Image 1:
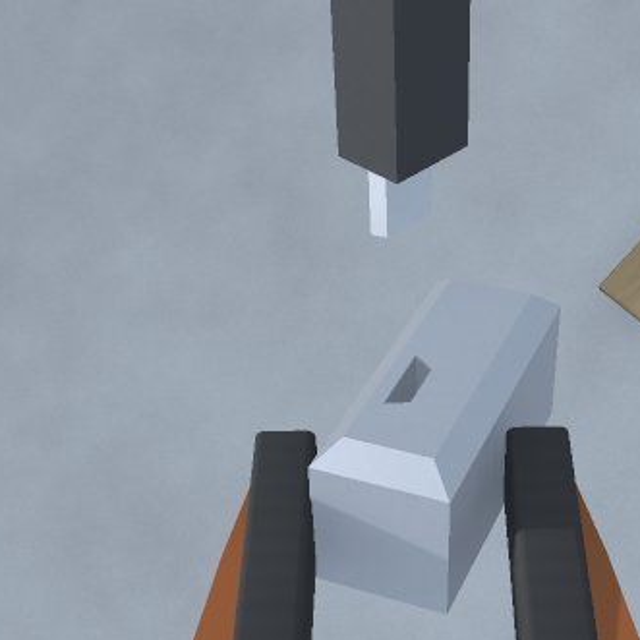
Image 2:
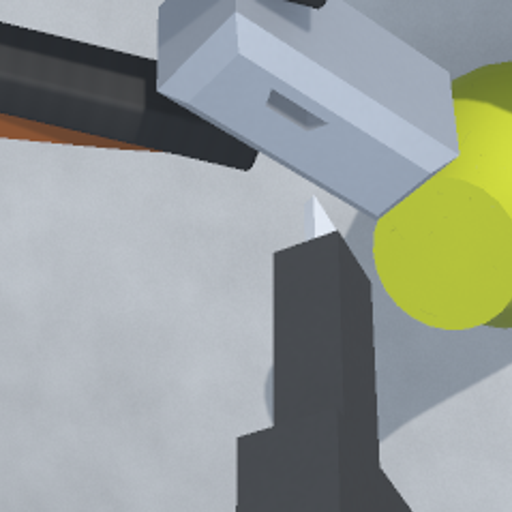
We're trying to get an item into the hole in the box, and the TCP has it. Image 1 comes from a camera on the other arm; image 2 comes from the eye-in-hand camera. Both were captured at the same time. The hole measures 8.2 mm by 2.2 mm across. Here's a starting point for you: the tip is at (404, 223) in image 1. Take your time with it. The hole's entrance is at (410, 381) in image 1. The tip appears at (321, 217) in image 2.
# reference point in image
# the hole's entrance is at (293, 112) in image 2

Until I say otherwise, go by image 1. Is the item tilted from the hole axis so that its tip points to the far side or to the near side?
far side
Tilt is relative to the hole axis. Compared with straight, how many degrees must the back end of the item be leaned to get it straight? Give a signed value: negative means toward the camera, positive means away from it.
+1.9°
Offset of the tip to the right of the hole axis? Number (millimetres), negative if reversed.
-0.6
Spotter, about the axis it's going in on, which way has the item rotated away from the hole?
Clockwise
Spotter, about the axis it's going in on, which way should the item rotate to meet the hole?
Counterclockwise
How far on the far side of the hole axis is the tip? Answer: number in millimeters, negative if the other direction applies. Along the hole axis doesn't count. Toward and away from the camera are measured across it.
+2.3
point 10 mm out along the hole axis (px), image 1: (411, 289)
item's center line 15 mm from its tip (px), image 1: (401, 61)
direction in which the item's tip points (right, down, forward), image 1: [0.07, 0.74, 0.67]
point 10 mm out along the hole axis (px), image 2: (296, 179)
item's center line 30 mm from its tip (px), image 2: (327, 451)
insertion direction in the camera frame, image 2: [0.02, -0.85, 0.53]
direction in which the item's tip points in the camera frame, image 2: [0.05, -0.83, 0.55]
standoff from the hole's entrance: 15.4 mm
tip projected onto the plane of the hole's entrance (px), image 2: (315, 112)
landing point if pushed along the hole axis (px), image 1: (404, 367)
